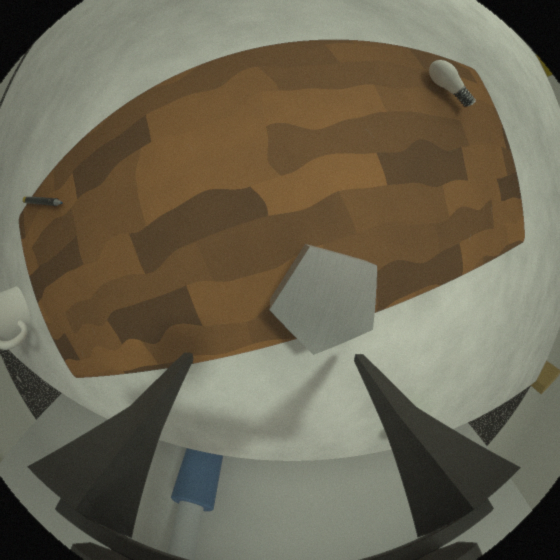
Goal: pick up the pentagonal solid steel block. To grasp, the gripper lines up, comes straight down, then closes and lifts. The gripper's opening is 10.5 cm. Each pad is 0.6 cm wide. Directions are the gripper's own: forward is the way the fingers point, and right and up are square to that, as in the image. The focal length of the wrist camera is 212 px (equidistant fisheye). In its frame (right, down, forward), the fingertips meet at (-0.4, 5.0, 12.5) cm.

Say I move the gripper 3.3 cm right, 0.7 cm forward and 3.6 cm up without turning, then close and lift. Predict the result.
It's held firmly, and lifts cleanly.

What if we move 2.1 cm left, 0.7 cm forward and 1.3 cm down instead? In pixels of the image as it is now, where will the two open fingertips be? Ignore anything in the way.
(173, 362) and (319, 368)

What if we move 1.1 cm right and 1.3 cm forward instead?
(213, 346) and (362, 345)
